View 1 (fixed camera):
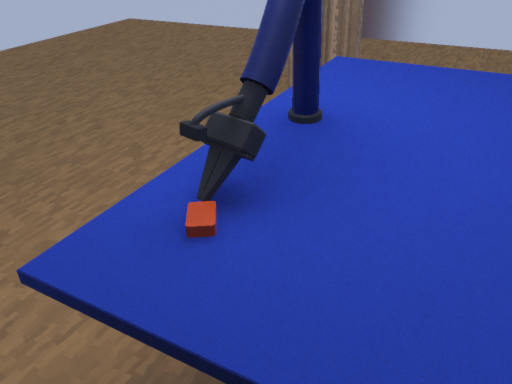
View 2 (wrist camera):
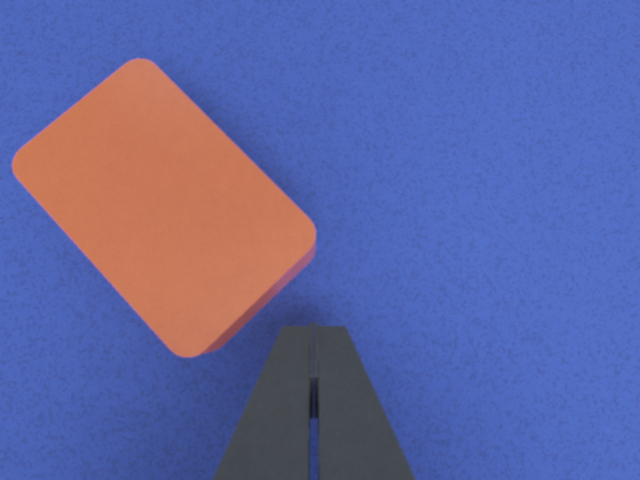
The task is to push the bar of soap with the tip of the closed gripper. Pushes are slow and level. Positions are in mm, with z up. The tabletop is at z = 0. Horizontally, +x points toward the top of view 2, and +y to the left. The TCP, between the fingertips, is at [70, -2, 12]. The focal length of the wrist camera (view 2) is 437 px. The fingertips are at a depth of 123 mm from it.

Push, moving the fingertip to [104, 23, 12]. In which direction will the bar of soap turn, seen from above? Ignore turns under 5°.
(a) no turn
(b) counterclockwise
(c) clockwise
b

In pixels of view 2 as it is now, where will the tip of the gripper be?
[229, 223]

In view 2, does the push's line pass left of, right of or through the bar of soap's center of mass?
Right of it

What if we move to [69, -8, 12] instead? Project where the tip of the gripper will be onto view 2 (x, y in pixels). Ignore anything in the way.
[335, 347]
